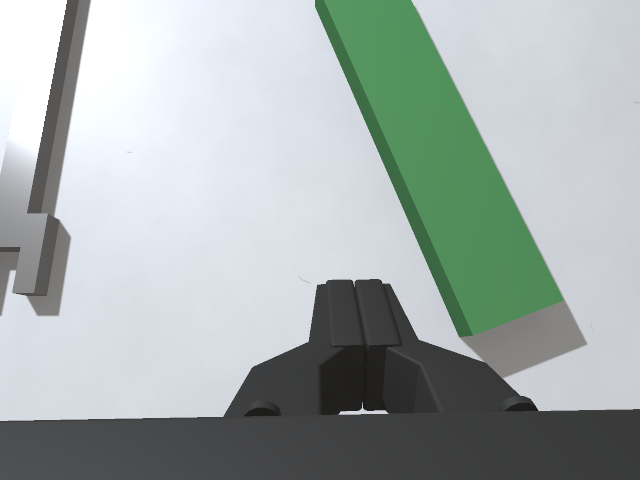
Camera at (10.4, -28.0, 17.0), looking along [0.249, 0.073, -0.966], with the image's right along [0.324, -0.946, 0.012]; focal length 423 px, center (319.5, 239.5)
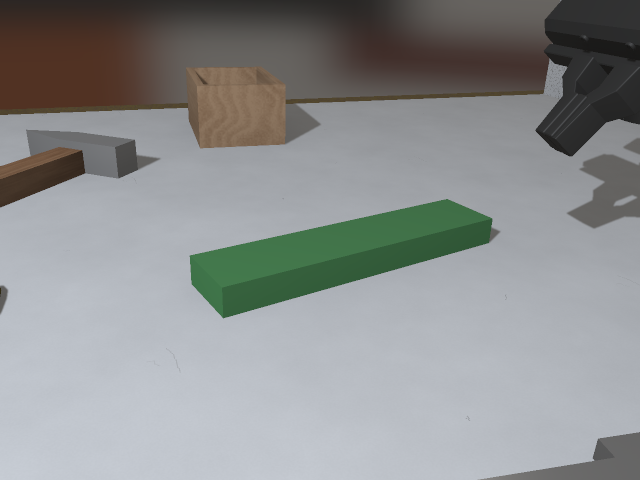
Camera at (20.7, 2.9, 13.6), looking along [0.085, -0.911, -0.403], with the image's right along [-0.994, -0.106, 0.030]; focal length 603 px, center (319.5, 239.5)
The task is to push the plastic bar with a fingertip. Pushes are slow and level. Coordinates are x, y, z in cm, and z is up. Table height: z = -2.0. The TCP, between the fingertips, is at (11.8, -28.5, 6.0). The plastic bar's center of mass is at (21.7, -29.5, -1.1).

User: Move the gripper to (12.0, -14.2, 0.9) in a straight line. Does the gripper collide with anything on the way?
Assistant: No.
